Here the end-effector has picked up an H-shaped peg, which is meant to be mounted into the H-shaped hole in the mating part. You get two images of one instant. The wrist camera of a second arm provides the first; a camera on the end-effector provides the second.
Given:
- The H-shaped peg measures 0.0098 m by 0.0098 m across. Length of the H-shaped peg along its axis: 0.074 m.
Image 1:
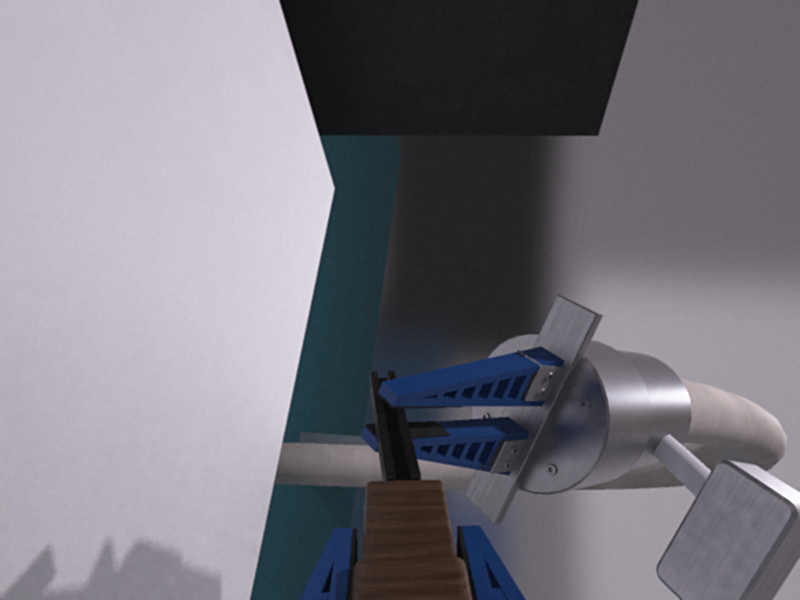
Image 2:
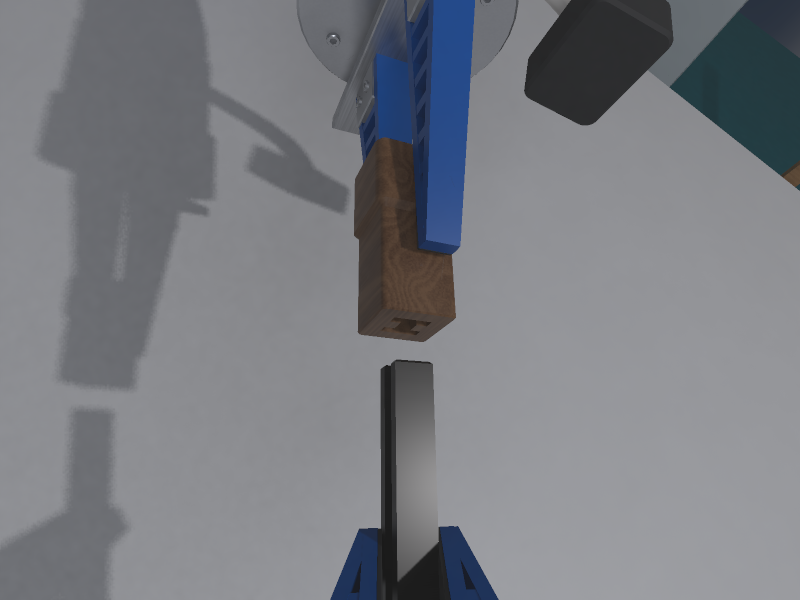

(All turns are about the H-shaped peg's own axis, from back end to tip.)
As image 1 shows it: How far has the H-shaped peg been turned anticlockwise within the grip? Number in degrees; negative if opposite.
+21.3
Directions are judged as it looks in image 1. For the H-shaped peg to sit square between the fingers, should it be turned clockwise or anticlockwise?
Clockwise
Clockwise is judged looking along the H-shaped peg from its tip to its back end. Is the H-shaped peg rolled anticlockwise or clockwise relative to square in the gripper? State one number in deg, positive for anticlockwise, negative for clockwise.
+21.3
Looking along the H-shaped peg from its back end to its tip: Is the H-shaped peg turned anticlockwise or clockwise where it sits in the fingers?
Clockwise
